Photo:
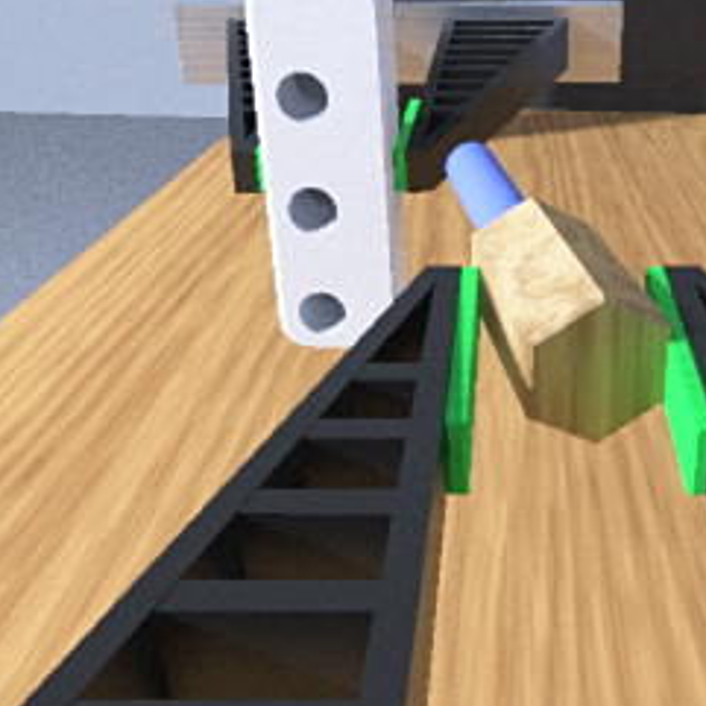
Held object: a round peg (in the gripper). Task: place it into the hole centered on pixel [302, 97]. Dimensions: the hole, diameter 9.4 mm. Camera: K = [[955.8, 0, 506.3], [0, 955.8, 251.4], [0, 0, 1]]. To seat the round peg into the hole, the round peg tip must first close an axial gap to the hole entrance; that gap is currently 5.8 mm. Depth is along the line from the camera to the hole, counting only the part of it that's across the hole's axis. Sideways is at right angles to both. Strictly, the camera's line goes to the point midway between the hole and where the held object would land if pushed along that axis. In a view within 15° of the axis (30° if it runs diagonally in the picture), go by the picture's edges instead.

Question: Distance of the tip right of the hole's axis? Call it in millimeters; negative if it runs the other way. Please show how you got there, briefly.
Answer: Tip at [471, 166], hole at [302, 97]
Gap along the axis ≈ 5.8 mm
Pushed straight in, it lands at [472, 156]
Its miss has a component of 180.4 px right
Scale that way ≈ 5.6 px/mm
Offset = 180.4 / 5.6 = 32.2 mm
Answer: +32.2
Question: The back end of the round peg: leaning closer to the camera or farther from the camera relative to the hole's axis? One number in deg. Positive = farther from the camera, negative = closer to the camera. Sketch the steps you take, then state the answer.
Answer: Tip at [471, 166]
50 mm back along its center line: [546, 286]
If it were straight, that would be at [456, 291]
The difference has a component of 34.5 px closer to the camera
At about 7.01 px/mm, that's 34.5 / 7.01 = 4.9 mm
Its back end leans asin(4.9 / 50) = 6° that way, so its tip points farther from the camera
Answer: -6
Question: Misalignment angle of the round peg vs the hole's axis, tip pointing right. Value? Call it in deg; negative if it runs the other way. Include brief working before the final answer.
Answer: Tip at [471, 166]
50 mm back along its center line: [546, 286]
If it were straight, that would be at [456, 291]
The difference has a component of 80.8 px right
At about 7.56 px/mm, that's 80.8 / 7.56 = 10.7 mm
Its back end leans asin(10.7 / 50) = 12° that way, so its tip points left
Answer: -12
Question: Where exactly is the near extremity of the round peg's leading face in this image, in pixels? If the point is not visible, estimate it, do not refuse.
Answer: [481, 144]
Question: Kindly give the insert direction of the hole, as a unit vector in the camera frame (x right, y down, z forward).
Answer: [0.01, -0.41, 0.91]
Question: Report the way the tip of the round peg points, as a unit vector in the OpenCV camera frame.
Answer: [-0.23, -0.39, 0.89]
